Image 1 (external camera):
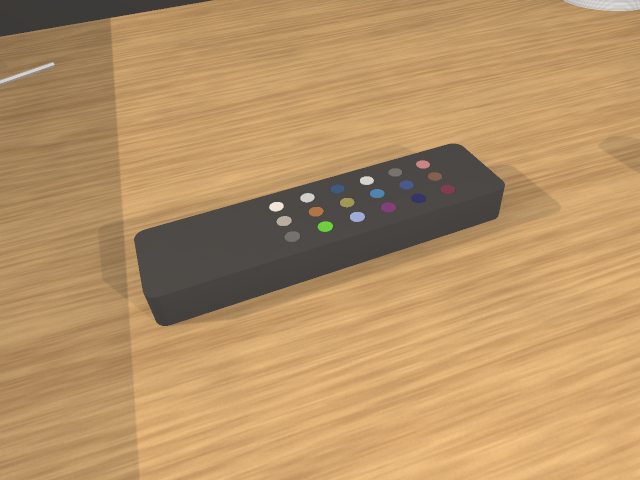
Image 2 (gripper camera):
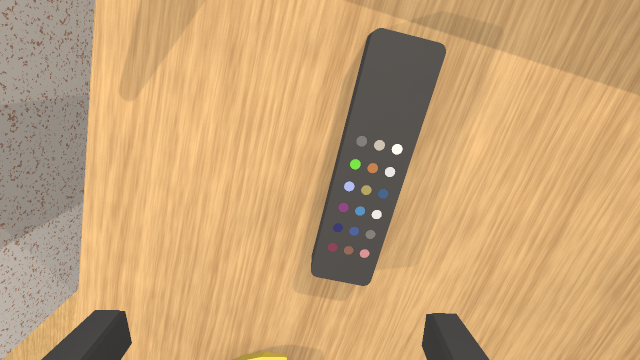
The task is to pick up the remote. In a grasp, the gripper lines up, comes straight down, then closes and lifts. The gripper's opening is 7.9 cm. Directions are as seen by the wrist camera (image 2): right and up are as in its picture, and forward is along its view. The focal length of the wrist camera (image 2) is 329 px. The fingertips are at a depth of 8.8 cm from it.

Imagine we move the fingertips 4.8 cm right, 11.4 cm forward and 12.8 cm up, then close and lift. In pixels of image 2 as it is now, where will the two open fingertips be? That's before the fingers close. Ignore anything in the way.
[314, 35] and [442, 37]

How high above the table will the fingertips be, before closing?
0.9 cm

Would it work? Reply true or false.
false

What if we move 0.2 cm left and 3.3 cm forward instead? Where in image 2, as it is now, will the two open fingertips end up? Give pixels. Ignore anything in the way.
[176, 286] and [390, 288]

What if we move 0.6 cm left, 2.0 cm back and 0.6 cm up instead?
[47, 341] and [425, 345]

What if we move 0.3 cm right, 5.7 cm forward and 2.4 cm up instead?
[211, 215] and [390, 217]
